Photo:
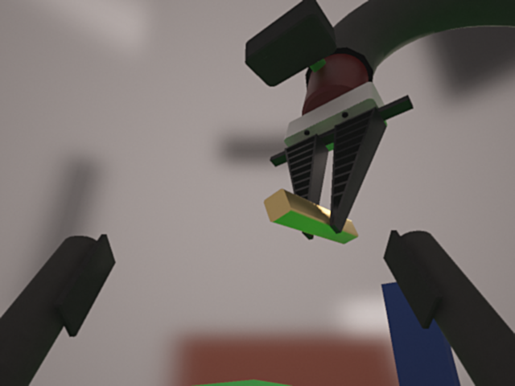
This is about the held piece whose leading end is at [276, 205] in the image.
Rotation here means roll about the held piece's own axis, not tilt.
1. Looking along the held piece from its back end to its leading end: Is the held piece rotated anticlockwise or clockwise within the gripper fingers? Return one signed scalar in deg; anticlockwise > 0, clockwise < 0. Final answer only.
-16
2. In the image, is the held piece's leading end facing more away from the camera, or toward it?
Toward
